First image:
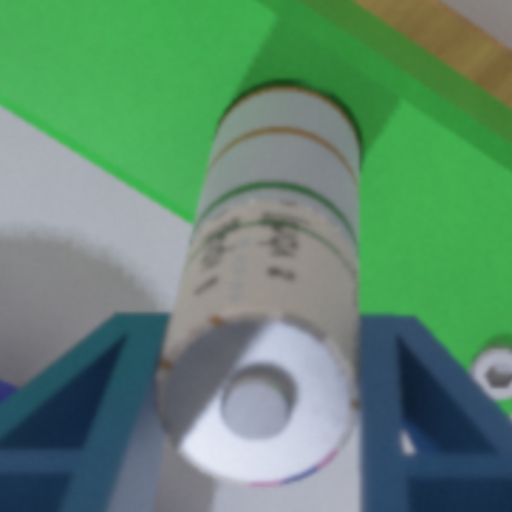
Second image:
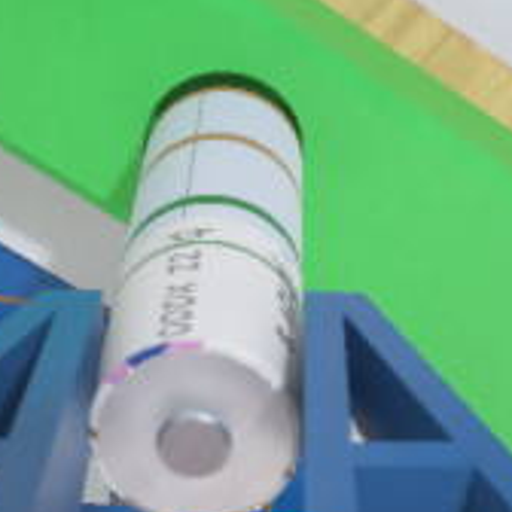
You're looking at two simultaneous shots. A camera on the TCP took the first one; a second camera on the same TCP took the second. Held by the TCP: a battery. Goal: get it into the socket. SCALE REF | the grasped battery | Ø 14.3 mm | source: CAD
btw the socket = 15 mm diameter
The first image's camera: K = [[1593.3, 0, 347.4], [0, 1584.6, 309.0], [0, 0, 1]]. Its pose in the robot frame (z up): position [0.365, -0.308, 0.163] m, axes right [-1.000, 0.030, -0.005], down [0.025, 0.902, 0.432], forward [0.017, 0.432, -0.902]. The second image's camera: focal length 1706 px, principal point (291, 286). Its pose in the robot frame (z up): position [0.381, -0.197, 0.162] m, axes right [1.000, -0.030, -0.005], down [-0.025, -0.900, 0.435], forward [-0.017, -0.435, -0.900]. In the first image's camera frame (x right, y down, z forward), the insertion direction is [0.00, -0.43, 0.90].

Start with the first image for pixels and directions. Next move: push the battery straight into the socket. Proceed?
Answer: Yes. It's lined up and straight, so push it straight in.
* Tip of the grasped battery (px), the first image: (286, 155)
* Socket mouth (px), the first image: (288, 150)
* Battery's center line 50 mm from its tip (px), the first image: (256, 402)
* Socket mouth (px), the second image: (223, 148)
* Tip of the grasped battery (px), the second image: (224, 159)
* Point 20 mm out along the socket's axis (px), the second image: (213, 235)
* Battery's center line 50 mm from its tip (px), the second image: (194, 438)
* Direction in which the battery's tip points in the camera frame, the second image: [0.00, -0.43, 0.90]
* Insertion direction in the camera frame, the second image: [0.00, -0.44, 0.90]
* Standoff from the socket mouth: 0.21 cm
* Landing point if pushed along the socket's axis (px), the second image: (225, 150)
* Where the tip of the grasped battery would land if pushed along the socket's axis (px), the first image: (287, 148)
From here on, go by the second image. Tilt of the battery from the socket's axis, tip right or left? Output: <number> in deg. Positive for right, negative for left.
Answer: 0
